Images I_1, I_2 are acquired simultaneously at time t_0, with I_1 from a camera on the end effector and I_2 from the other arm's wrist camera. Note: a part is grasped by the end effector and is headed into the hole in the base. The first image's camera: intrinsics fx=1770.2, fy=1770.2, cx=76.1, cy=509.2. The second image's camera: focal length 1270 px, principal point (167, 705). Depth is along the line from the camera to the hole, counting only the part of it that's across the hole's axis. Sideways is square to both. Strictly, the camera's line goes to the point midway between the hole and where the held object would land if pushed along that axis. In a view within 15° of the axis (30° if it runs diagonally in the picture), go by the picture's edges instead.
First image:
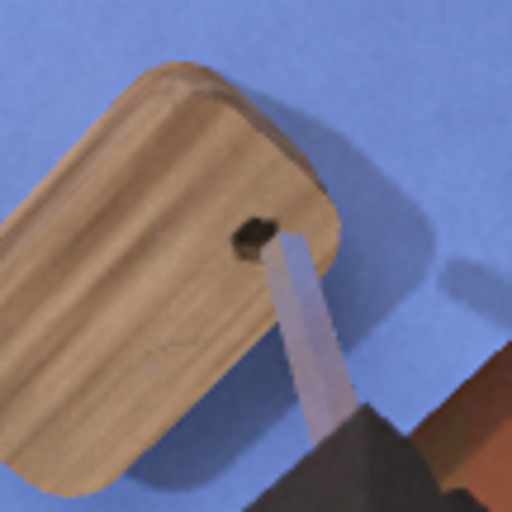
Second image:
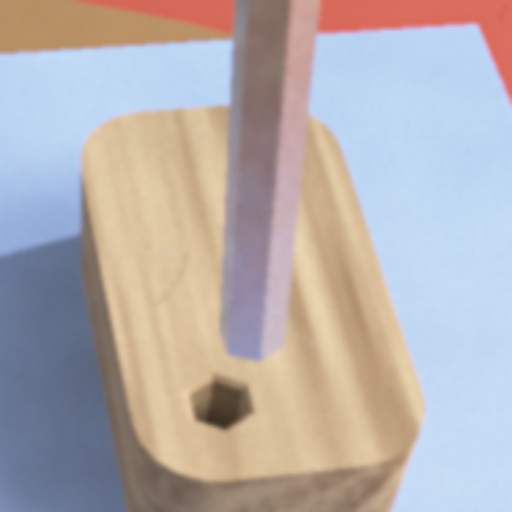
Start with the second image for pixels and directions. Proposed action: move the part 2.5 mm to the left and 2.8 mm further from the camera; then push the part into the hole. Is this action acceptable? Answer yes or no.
No. Swing the part's rear end 4° to the right and 4° nearer to the camera, pivoting on its tip. Twist it 4° clockwise, as seen from its rear end. Then make that move, and push it straight in.
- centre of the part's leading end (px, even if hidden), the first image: (285, 253)
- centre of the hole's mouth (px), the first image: (259, 243)
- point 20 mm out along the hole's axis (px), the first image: (283, 299)
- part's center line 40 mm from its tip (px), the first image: (332, 413)
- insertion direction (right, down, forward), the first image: [-0.06, -0.49, 0.87]
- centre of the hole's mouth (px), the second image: (218, 401)
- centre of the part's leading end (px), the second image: (251, 341)
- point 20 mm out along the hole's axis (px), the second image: (237, 270)
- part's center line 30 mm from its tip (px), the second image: (271, 69)
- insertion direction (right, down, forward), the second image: [-0.06, 0.44, 0.89]
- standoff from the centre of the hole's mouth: 13.2 mm
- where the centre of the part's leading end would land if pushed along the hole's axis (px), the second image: (237, 423)
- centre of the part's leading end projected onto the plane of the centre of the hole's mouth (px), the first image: (269, 218)
